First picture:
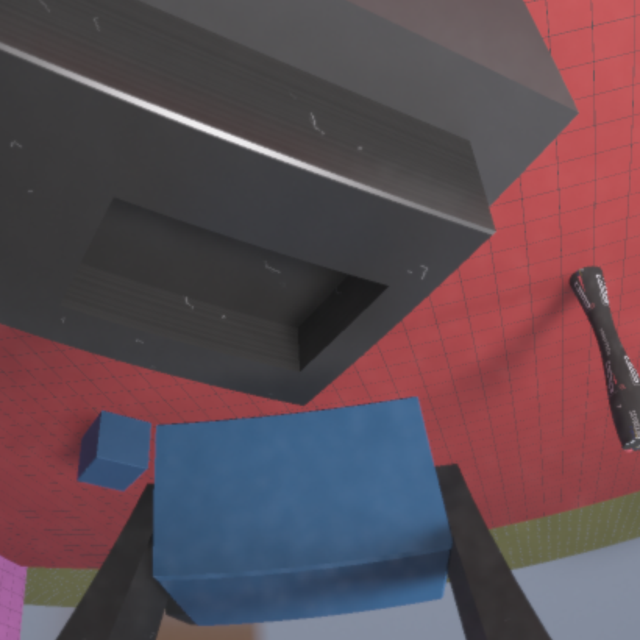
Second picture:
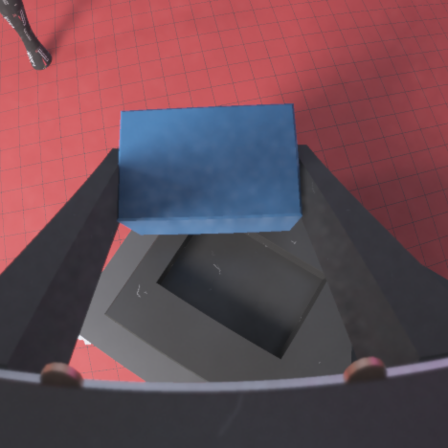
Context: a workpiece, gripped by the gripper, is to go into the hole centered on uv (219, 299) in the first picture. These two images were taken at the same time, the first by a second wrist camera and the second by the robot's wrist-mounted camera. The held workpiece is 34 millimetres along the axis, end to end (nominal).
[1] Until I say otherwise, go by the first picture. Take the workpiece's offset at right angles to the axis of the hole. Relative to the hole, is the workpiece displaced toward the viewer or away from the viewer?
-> Away from the viewer
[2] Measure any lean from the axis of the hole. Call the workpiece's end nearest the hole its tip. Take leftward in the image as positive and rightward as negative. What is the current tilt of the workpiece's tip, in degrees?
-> 2°
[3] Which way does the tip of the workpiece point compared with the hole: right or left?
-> Left
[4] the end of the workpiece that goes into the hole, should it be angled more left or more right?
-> right
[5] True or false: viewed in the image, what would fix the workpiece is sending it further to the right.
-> False
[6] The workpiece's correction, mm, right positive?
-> -15 mm
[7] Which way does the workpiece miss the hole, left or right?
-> right
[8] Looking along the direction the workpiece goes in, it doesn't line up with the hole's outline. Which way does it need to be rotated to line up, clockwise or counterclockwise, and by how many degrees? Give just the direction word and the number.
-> clockwise 33
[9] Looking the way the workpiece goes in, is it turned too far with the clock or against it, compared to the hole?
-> Against it
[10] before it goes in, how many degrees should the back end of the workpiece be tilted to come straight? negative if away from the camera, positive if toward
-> -5°
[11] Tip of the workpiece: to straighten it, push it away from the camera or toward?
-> Toward
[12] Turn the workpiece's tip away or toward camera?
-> toward
